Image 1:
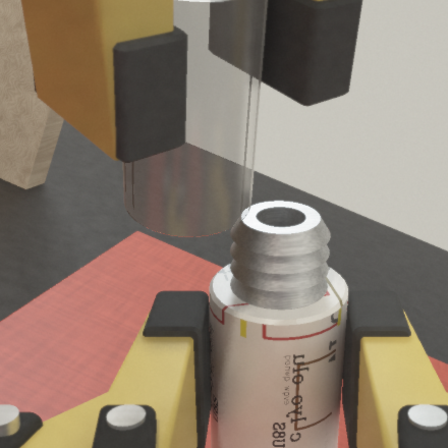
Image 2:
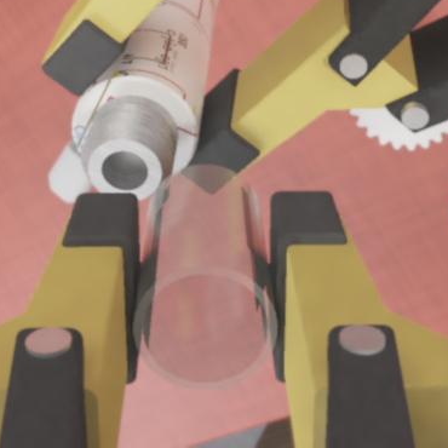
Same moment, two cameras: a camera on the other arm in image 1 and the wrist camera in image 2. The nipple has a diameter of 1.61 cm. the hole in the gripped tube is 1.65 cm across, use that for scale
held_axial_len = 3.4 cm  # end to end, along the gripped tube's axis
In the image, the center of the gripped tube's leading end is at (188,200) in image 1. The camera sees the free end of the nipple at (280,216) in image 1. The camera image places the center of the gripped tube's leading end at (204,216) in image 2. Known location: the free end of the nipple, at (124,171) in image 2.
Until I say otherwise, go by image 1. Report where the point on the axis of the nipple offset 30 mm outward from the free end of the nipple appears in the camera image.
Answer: (286,25)
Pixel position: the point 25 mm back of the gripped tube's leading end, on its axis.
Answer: (192,43)
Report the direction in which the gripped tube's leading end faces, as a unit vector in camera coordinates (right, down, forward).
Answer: [-0.09, 0.83, 0.55]
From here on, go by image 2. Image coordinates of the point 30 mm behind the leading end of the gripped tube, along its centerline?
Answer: (205,313)
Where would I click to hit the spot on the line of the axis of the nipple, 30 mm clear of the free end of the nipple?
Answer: (93,288)
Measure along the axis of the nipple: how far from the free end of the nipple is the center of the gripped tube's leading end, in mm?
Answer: 4.4 mm
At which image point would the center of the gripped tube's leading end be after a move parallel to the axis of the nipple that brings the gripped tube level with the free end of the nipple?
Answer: (206,200)
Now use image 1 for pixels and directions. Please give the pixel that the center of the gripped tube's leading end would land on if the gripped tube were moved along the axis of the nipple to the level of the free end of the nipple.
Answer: (188,227)
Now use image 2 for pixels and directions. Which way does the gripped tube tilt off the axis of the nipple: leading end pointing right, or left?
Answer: left
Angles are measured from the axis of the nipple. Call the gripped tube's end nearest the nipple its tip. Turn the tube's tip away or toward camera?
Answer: toward
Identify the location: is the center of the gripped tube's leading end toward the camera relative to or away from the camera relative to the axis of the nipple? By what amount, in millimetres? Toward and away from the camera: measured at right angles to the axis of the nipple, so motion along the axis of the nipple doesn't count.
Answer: away, 3.0 mm
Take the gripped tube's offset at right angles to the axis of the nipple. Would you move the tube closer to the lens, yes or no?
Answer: Yes
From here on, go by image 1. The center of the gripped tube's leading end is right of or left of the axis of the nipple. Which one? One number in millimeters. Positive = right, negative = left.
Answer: -14.3
